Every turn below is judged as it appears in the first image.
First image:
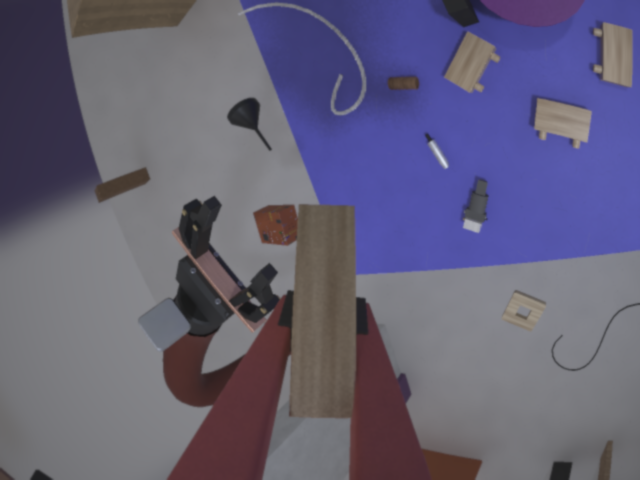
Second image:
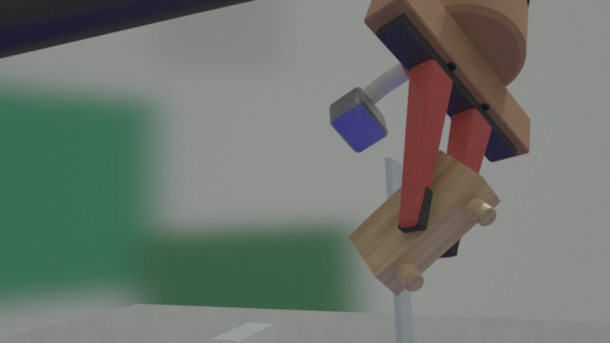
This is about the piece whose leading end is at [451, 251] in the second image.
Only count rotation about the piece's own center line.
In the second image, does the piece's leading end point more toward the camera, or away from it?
Toward

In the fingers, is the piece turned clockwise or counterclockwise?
Counterclockwise

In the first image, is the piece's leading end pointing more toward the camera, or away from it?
Away

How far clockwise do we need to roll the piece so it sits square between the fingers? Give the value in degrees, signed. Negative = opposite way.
+4.6
